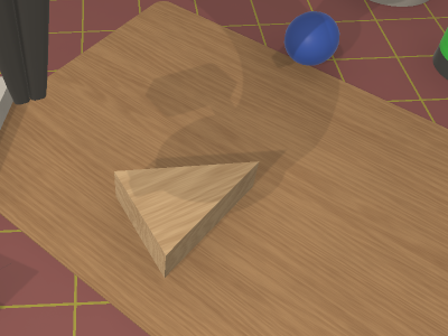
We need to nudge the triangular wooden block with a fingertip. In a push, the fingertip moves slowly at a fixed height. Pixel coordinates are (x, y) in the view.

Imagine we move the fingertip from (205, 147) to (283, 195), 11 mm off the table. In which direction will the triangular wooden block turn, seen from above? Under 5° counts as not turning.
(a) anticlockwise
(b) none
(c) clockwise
c

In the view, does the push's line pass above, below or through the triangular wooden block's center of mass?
Above it

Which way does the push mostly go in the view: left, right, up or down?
right
